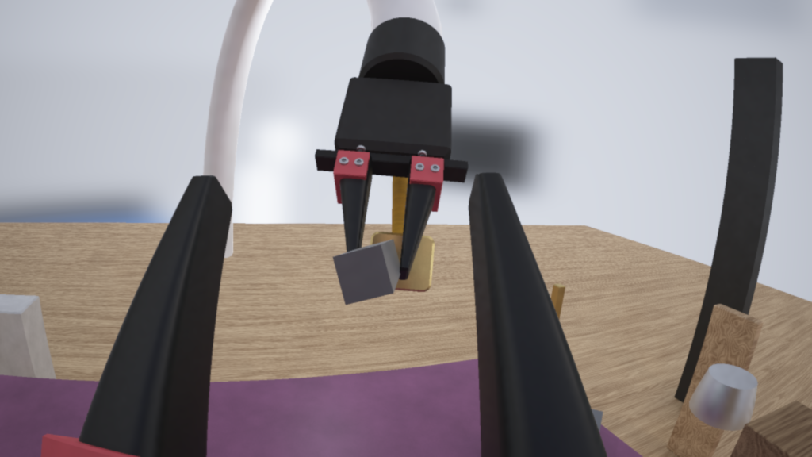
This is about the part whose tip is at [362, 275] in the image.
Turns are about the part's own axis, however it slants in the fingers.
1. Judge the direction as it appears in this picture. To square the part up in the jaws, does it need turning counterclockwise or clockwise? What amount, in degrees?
clockwise, 19.5°
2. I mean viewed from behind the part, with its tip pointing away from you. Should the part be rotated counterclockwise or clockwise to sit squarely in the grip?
counterclockwise
